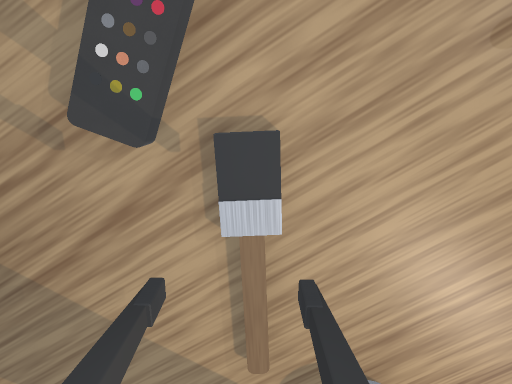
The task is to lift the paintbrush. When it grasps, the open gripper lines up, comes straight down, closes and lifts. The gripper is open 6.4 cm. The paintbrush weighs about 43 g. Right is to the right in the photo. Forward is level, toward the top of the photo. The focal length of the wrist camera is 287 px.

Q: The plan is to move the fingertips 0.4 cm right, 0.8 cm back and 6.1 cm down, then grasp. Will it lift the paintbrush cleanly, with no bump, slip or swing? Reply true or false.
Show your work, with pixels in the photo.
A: Open fingertips: (199, 245) and (290, 246)
Their height above the table: 1.6 cm
Way in: clear.
Between the pads: nothing. They close 0.4 cm short of it.
Answer: false

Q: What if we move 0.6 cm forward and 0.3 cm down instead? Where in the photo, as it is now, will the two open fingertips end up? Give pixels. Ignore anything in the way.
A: (166, 272) and (297, 274)

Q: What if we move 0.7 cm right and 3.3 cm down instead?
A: (195, 254) and (302, 255)

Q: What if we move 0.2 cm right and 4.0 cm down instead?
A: (188, 249) and (292, 250)

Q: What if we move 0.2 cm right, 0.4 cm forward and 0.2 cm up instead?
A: (167, 283) and (302, 284)
